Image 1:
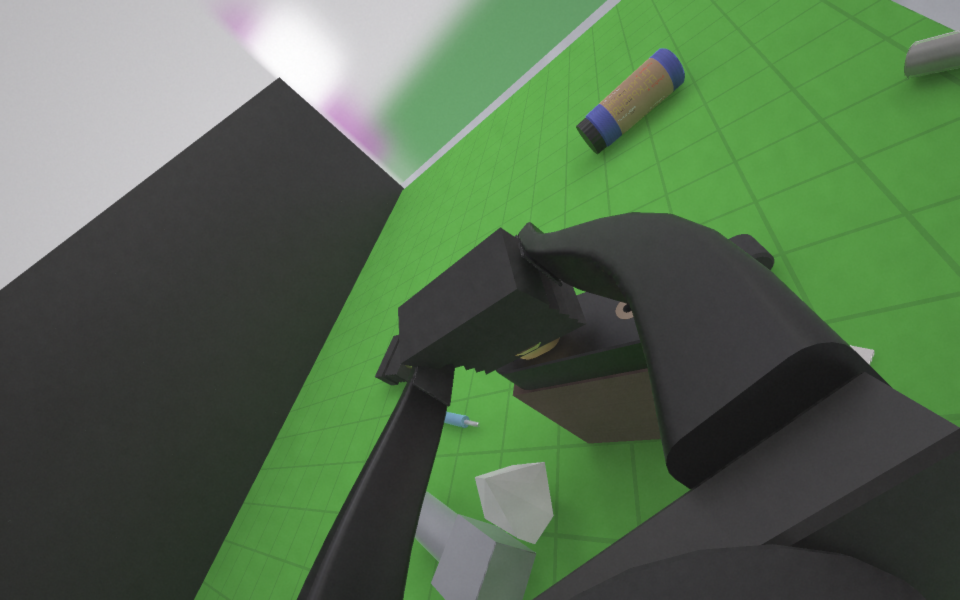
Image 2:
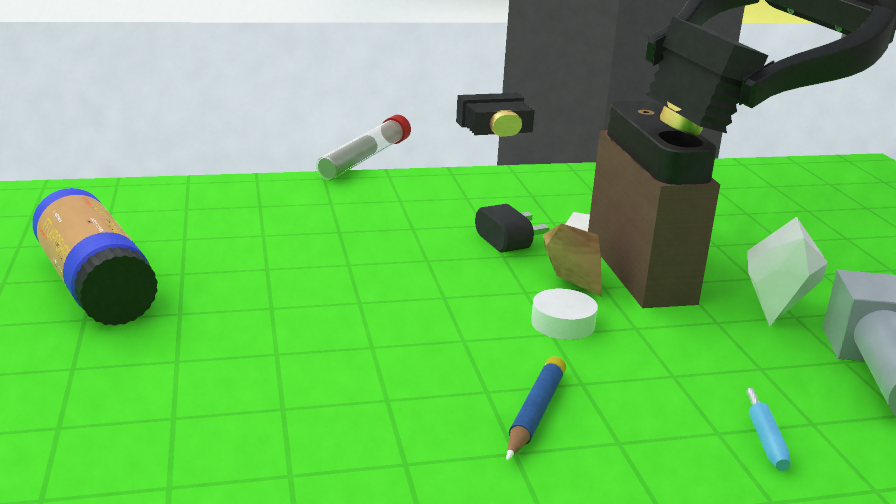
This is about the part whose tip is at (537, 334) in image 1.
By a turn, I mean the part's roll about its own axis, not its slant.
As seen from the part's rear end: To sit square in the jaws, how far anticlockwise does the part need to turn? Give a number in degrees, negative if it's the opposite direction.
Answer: 19
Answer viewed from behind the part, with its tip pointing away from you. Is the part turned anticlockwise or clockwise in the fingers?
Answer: Clockwise
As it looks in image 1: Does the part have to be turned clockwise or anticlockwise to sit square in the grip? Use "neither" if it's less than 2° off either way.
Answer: Anticlockwise
